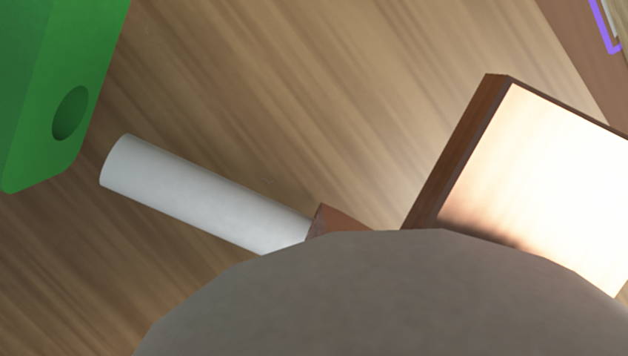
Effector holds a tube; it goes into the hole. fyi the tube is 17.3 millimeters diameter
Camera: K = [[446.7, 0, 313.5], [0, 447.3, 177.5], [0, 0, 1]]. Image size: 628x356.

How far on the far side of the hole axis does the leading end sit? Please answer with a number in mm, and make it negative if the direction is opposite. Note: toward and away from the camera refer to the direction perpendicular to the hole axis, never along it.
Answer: 1
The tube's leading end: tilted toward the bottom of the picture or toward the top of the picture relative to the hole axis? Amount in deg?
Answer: Up, 1°
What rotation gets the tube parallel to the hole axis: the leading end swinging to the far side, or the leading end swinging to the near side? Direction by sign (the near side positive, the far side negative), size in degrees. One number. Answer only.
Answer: -3
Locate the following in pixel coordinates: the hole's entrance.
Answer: [71, 113]
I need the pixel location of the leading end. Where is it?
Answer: [115, 159]
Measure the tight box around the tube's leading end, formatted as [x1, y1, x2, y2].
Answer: [99, 133, 130, 185]
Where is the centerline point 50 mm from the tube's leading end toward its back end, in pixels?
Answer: [267, 227]
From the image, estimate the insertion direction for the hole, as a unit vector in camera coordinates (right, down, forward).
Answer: [-0.91, -0.41, -0.10]
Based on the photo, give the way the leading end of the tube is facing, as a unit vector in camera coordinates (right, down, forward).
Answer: [-0.89, -0.42, -0.15]
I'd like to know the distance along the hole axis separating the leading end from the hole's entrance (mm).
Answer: 17 mm
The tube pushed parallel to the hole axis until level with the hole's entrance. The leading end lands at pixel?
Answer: [60, 135]
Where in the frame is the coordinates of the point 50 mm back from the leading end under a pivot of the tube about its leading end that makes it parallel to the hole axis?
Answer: [269, 226]
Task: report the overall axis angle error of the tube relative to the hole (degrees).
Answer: 3°
